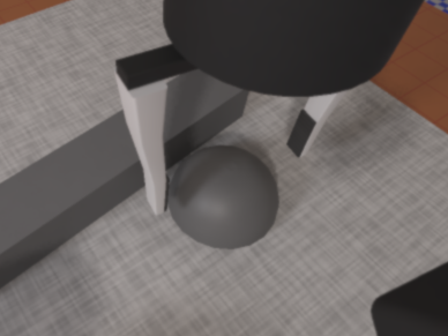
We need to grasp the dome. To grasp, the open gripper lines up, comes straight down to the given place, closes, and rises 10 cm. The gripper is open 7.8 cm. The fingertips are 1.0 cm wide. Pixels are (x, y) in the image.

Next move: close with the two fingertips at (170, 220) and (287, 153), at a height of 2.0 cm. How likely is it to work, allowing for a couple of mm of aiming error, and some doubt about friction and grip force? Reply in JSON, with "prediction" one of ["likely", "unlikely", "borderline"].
{"prediction": "unlikely"}
